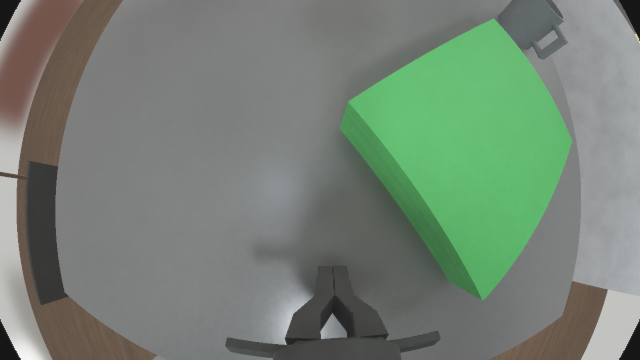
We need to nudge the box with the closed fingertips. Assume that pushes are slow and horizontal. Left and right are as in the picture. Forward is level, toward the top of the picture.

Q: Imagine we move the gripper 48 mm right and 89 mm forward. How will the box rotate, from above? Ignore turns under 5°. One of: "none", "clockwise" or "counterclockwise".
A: clockwise

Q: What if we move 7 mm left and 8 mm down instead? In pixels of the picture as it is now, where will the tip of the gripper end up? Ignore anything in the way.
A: [321, 273]

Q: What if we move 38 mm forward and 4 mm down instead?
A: [331, 220]
